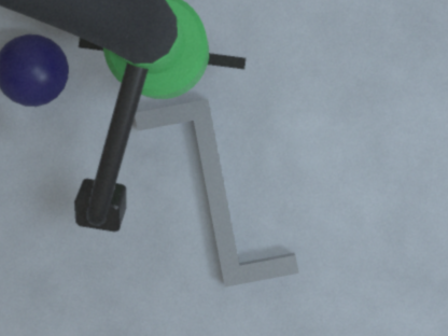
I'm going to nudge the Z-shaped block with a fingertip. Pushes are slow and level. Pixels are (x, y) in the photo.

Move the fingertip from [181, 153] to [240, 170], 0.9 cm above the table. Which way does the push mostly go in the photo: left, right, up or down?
right

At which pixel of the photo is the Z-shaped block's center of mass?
[216, 192]

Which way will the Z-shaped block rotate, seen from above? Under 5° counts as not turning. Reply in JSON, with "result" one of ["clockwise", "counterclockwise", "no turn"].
{"result": "clockwise"}
